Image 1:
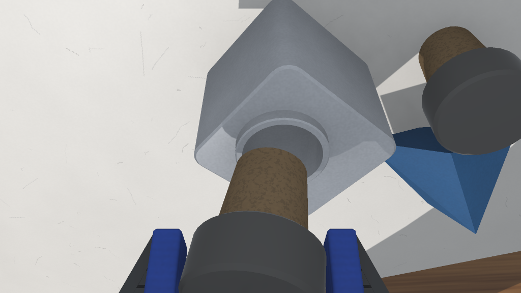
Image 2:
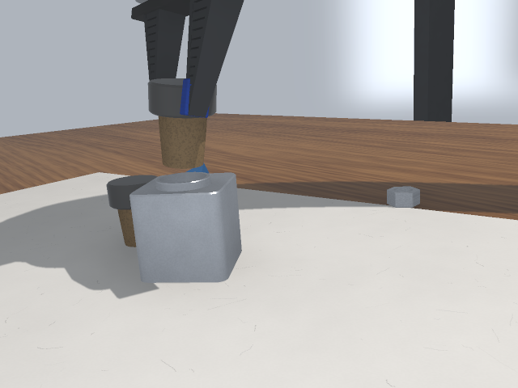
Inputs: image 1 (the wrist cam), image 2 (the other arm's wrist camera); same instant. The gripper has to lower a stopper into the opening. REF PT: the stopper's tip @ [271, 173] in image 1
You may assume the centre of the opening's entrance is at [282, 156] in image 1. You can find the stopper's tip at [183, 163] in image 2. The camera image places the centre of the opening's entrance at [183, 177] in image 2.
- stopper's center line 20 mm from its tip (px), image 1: [261, 235]
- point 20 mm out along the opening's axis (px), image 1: [285, 210]
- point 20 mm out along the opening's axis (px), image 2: [178, 136]
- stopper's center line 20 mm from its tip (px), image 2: [182, 121]
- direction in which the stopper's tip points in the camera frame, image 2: [-0.05, 0.95, 0.32]
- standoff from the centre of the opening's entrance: 7.5 mm
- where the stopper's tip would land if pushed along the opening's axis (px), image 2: [184, 178]
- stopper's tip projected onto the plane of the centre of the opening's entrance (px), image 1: [270, 154]
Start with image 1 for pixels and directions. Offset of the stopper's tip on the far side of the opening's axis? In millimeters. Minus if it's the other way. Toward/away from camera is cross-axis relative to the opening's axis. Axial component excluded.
-0.8
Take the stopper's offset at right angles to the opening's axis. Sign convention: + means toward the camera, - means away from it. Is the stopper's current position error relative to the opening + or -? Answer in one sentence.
The error is +.
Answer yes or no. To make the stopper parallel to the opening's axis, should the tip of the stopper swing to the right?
no
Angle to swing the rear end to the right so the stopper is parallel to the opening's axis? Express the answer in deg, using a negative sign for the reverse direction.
7.9
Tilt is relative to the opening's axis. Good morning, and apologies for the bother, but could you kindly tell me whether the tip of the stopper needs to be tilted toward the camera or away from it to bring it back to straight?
Away
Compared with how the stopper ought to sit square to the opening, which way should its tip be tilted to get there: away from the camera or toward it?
Away from the camera
